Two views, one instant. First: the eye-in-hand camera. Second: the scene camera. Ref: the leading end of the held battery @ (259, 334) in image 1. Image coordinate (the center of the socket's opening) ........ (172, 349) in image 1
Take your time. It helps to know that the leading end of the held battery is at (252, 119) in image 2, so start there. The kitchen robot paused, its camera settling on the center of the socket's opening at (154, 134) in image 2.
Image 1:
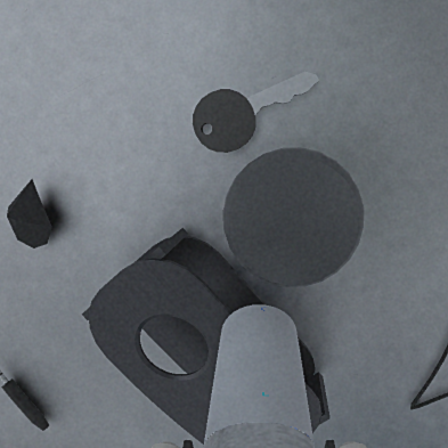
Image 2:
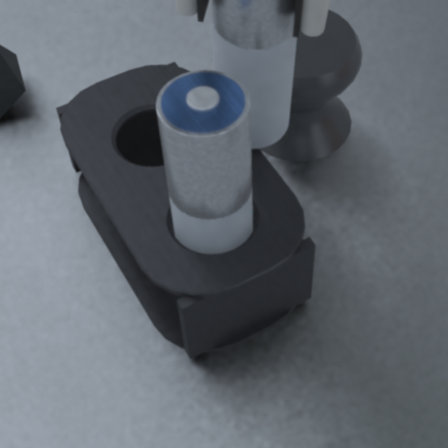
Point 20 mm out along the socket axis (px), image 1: (151, 387)
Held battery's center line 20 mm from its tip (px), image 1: (259, 383)
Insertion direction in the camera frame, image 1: [0.06, -0.07, 1.00]
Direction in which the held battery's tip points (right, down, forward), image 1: [0.01, -0.19, 0.98]
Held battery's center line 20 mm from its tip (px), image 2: (253, 72)
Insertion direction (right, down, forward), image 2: [0.00, 0.55, 0.83]
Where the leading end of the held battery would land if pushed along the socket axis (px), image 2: (252, 124)
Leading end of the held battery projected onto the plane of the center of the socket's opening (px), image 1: (259, 330)
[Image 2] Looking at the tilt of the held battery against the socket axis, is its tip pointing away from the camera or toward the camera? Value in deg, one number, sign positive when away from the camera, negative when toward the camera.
+8
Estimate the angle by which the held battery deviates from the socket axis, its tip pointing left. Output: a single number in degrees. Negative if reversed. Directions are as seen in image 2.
+1
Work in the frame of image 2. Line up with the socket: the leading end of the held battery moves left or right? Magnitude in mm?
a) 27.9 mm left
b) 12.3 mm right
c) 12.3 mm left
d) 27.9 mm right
a
